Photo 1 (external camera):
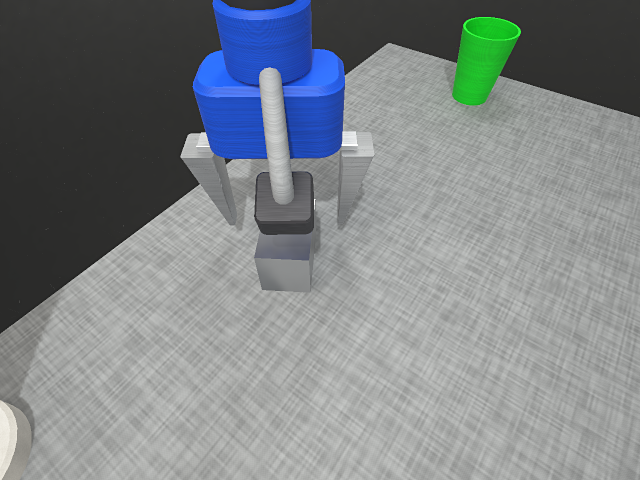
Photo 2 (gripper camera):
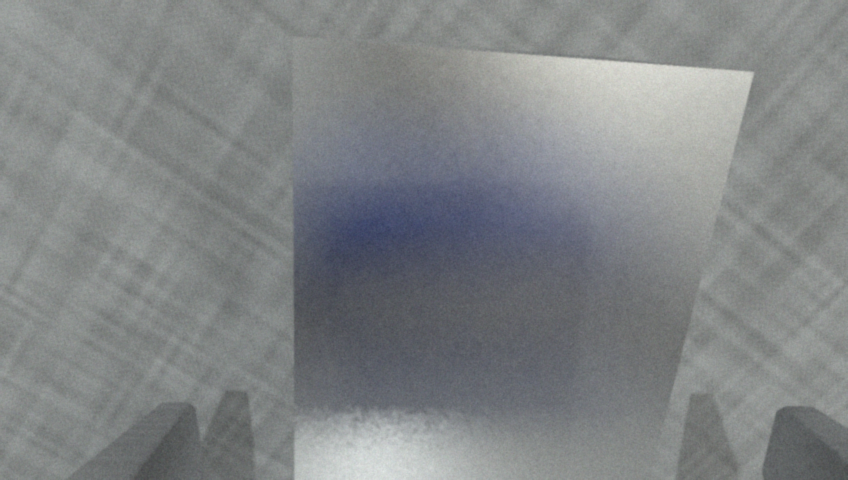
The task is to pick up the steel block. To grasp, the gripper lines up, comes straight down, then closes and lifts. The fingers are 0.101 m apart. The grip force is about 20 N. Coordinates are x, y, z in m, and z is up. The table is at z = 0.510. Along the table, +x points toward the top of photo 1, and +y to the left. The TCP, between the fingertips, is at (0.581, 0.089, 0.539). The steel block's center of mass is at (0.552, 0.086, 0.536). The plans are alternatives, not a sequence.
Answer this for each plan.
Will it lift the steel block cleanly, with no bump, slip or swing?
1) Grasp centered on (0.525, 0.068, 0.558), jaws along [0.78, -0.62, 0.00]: No
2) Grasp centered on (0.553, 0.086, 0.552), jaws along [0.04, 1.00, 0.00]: Yes
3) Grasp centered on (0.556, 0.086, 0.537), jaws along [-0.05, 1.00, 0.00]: Yes
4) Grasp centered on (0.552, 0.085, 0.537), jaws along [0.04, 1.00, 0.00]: Yes
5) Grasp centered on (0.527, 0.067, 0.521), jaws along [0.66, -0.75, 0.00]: No
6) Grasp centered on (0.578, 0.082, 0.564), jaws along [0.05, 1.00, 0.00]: No
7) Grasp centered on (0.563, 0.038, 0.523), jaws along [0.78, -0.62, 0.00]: No
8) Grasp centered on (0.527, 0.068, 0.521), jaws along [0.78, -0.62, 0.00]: No
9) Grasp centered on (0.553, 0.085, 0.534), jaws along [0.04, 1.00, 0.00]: Yes
